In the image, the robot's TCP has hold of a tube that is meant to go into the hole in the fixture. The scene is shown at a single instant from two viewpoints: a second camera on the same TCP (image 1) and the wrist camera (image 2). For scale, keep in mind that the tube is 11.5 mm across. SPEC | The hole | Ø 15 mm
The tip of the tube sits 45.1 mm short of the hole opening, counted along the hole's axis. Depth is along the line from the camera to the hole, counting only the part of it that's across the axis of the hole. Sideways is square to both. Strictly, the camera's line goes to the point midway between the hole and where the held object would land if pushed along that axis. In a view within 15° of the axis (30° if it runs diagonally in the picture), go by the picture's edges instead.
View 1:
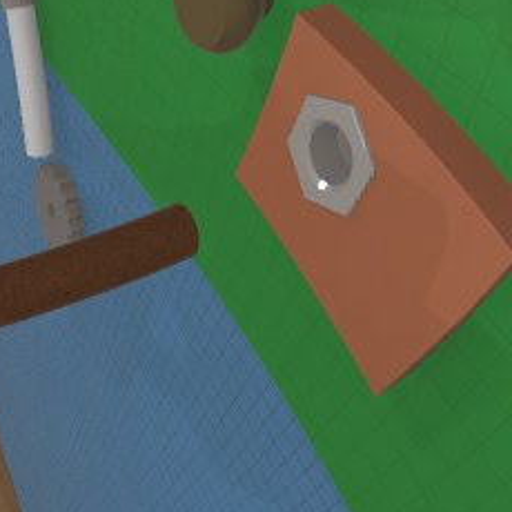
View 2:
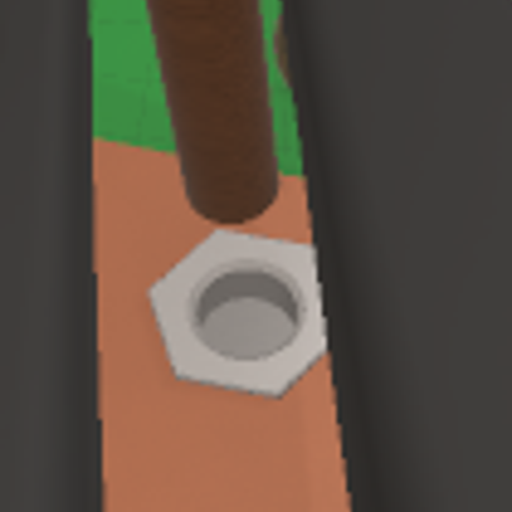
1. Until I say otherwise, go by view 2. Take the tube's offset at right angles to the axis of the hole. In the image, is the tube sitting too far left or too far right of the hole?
Left
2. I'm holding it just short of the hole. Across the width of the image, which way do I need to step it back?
To the right.
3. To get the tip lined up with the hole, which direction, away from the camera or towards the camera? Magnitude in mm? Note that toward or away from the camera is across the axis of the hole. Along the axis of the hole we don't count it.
Away, 3 mm
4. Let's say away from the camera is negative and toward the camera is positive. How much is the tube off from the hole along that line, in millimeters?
+3 mm
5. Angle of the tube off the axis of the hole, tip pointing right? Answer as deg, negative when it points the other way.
3
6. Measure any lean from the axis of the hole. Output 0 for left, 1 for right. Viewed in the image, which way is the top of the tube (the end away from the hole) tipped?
0
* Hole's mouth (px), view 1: (327, 155)
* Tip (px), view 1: (183, 230)
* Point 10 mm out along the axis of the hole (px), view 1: (298, 168)
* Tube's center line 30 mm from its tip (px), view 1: (48, 280)
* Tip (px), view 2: (232, 184)
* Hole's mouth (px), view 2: (246, 308)
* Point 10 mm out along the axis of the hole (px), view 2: (245, 281)
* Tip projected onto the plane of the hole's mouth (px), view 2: (238, 327)
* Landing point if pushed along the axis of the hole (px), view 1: (334, 167)
